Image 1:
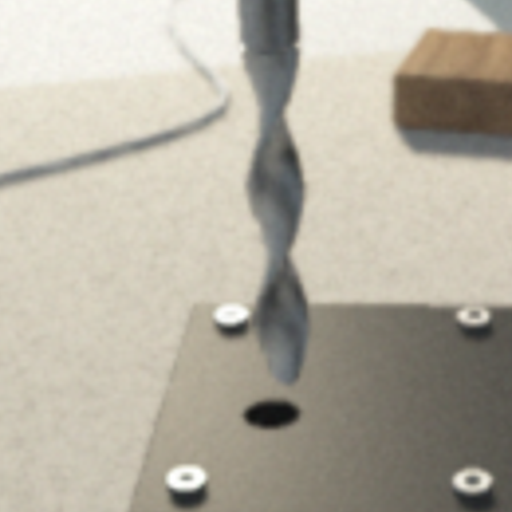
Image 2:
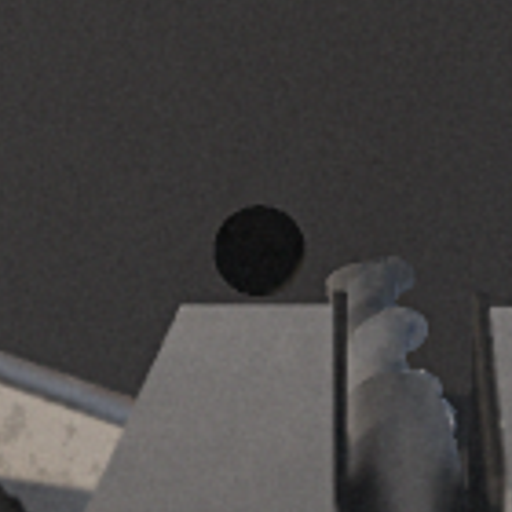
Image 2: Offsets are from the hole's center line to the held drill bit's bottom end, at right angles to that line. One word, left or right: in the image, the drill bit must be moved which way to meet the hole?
left

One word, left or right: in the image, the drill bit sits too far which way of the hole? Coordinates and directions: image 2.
right
